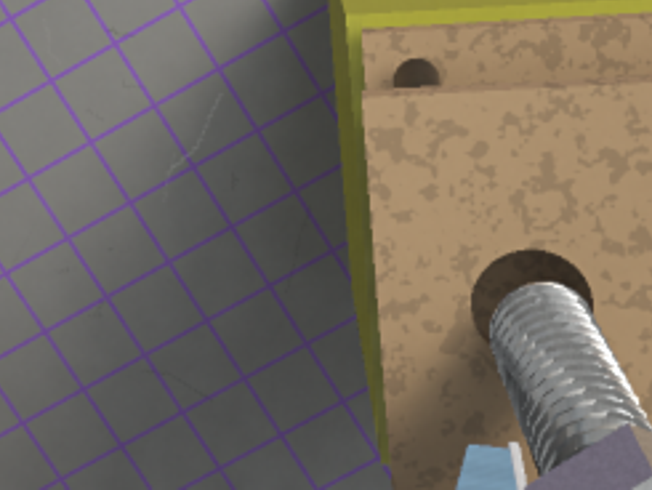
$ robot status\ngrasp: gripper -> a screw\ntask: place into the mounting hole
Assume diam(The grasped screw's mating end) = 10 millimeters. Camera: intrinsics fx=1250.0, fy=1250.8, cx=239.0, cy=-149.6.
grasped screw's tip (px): (540, 328)
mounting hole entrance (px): (531, 305)
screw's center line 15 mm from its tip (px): (585, 429)
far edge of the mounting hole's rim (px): (545, 360)
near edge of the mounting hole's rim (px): (517, 250)
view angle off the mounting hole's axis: 30°
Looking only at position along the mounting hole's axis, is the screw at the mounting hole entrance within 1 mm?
yes
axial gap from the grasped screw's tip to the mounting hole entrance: 0.6 mm
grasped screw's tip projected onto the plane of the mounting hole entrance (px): (539, 324)
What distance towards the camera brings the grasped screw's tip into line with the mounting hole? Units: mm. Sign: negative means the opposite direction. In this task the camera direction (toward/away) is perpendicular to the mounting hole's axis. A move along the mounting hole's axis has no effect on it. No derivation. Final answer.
2.0
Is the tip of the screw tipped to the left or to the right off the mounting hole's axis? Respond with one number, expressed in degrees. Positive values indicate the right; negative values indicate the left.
-6
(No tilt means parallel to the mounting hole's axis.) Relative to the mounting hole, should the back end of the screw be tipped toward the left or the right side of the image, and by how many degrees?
Toward the left side, 6 degrees
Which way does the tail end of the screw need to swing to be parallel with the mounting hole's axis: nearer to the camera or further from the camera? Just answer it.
nearer
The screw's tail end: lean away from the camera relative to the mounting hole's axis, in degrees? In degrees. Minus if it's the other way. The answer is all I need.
2
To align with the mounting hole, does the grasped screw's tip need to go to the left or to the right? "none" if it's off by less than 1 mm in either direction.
none
